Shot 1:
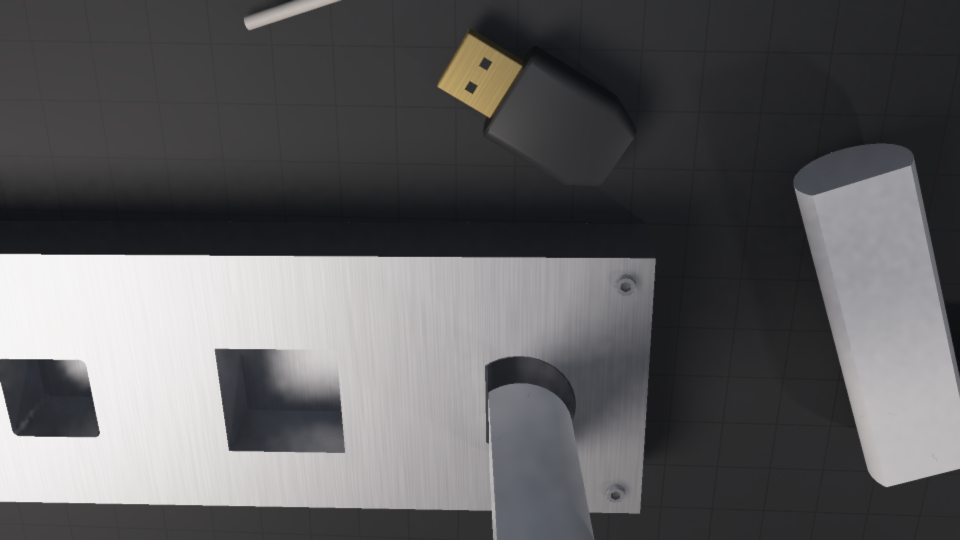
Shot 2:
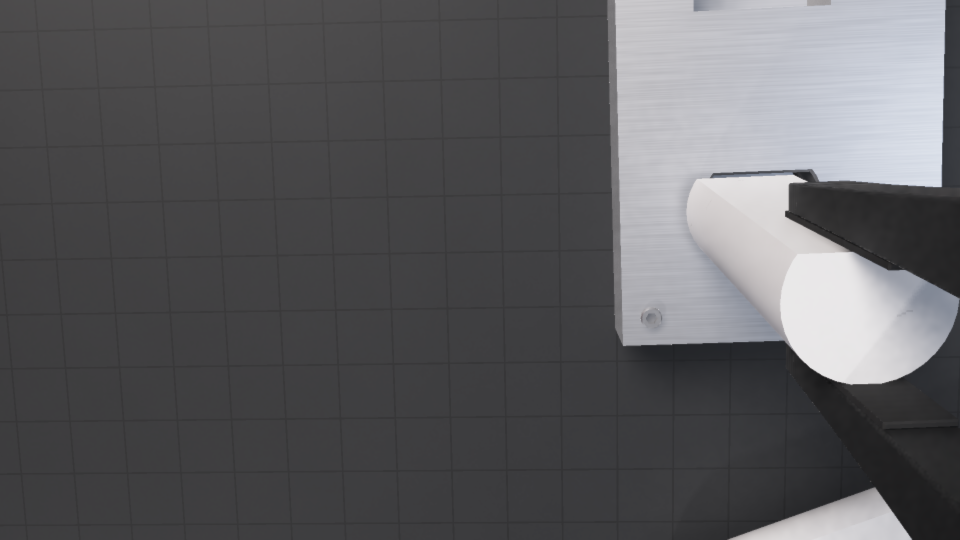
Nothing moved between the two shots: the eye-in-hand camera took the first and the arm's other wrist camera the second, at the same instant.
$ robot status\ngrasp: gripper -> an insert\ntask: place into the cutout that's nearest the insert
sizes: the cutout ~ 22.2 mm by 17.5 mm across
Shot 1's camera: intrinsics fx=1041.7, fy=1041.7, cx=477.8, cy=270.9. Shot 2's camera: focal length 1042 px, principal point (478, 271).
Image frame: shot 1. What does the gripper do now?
Tilt the insert's back end 4.1° left, pivoting on its tip. Move the insert 4.0 mm toward the camera. Then guide it straight in.
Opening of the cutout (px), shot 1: (519, 405)
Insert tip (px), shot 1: (519, 429)
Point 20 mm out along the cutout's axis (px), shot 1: (517, 462)
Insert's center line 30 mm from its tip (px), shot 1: (528, 522)
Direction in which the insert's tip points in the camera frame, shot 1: [-0.02, -0.41, 0.91]
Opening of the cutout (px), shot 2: (762, 207)
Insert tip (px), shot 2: (744, 209)
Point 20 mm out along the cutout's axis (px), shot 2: (789, 217)
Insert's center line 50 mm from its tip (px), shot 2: (823, 267)
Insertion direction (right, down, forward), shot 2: [0.04, -0.15, 0.99]
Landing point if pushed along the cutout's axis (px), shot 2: (741, 208)
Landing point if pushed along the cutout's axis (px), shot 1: (519, 421)
